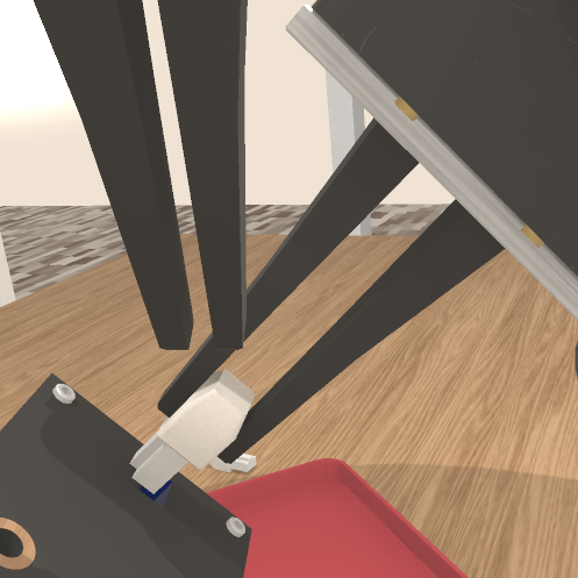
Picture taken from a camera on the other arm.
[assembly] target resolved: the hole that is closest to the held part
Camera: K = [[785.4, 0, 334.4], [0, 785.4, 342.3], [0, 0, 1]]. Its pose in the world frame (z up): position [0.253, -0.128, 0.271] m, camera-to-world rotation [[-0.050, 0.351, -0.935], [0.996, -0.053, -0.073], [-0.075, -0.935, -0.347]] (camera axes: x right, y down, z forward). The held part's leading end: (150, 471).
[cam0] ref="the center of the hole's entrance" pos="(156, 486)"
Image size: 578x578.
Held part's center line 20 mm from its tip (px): (199, 425)
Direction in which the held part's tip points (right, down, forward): [-0.67, 0.61, 0.42]
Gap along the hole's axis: 2.5 mm
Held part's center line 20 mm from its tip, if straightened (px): (202, 418)
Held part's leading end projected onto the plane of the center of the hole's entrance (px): (143, 478)
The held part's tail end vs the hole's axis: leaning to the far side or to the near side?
Near side
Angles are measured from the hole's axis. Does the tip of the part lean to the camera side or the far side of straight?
It leans to the far side, by 10°.
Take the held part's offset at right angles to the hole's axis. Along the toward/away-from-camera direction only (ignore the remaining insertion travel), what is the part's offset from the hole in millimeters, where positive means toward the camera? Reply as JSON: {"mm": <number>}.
{"mm": 1.5}
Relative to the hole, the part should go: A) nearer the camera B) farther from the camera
B
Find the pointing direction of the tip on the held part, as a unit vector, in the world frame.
[-0.15, -0.73, -0.67]
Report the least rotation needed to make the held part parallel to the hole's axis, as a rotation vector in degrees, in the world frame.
[0, -7, 8]
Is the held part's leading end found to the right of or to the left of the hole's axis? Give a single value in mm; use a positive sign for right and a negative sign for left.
-3.6
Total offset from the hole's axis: 3.9 mm
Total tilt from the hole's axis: 10°
